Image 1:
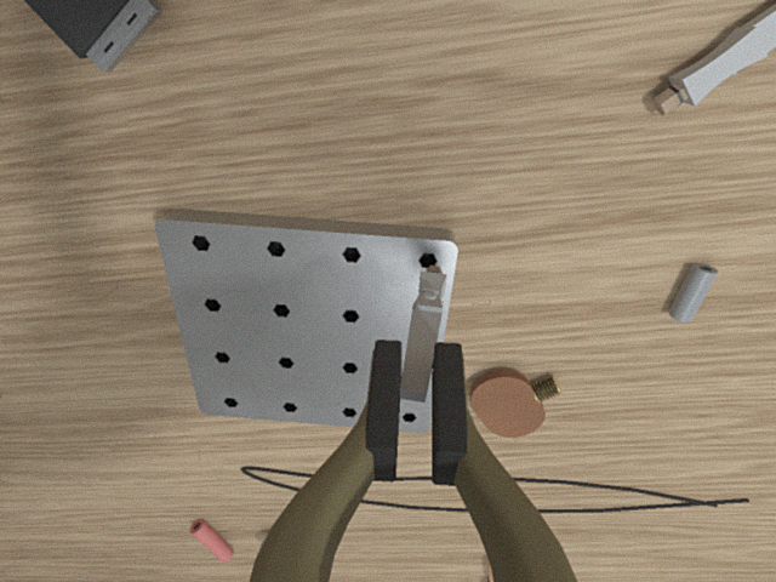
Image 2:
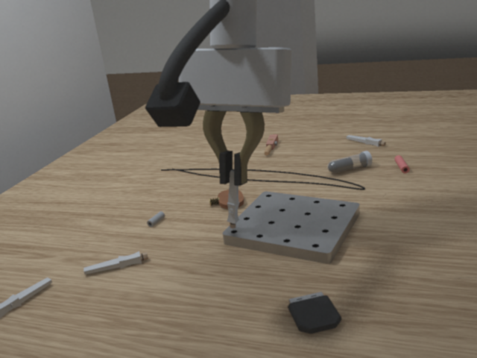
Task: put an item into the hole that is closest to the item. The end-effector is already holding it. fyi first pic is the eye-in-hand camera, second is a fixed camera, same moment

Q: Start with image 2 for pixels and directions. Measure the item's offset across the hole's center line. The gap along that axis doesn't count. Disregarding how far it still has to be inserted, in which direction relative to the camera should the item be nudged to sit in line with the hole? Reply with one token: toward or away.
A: toward

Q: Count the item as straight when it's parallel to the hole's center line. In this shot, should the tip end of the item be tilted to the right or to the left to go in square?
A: It should be tilted to the right.
